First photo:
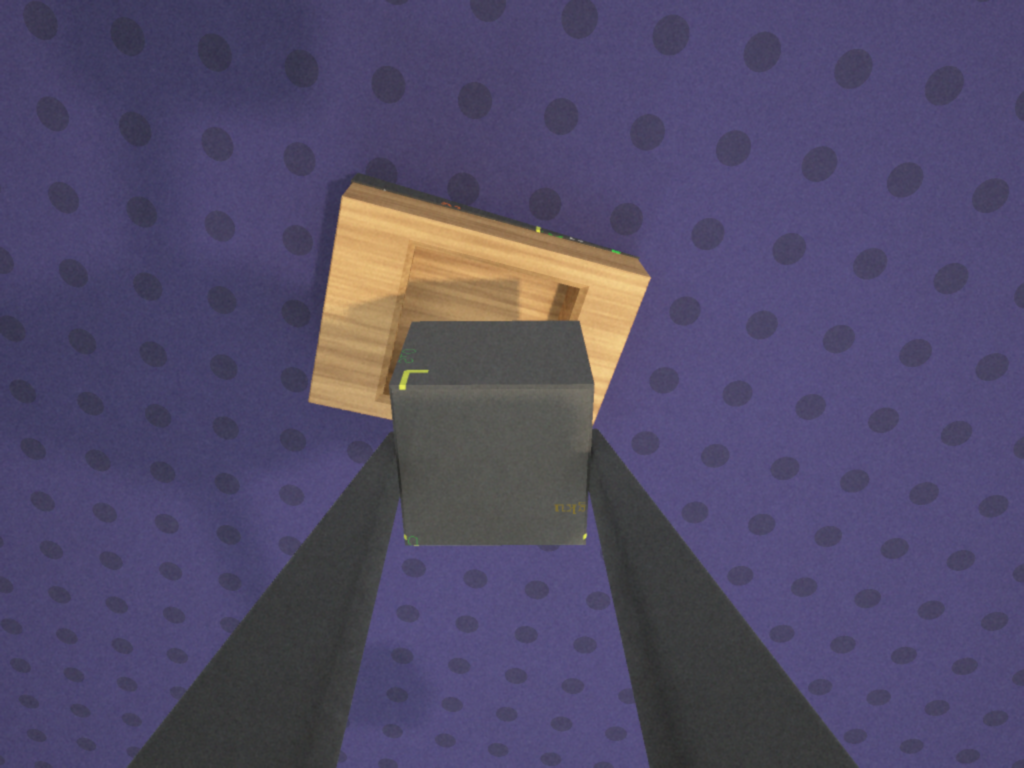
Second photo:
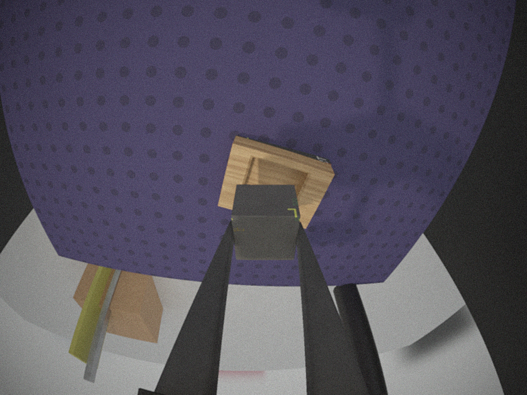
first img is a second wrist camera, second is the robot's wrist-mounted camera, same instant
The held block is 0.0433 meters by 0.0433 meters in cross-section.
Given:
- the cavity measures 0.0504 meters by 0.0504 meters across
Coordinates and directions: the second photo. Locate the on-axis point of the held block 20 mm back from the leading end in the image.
(265, 223)

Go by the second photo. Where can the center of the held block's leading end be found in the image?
(265, 206)

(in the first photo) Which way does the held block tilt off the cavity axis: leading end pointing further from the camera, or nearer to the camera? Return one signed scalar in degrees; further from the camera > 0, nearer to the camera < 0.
0.8

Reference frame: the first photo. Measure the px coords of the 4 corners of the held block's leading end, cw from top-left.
(415, 322), (576, 321), (571, 457), (425, 458)

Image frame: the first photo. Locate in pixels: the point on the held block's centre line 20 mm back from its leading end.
(495, 431)

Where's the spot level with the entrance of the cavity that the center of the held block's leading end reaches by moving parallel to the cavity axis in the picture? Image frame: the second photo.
(266, 188)

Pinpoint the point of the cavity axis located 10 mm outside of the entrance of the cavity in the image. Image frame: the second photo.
(271, 196)

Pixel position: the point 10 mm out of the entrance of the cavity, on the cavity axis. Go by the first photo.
(478, 359)

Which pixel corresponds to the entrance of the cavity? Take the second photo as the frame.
(272, 189)

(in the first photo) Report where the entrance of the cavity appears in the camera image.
(478, 345)

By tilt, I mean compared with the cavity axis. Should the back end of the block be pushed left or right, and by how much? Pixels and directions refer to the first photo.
Right, 2.8°

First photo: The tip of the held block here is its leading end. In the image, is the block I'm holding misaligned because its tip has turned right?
Yes

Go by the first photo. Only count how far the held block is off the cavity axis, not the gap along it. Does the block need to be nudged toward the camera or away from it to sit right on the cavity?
Toward it

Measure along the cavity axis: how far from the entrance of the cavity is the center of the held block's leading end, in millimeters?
27.9 mm

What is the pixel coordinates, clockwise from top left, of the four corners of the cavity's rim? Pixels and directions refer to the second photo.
(252, 157), (308, 174), (288, 217), (238, 204)

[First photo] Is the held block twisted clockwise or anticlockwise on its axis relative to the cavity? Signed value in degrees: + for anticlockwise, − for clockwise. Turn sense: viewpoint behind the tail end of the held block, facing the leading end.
16.1

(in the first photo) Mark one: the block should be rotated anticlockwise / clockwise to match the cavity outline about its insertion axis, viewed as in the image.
clockwise

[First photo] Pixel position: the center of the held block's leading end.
(497, 393)

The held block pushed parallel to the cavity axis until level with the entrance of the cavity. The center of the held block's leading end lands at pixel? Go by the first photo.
(494, 350)
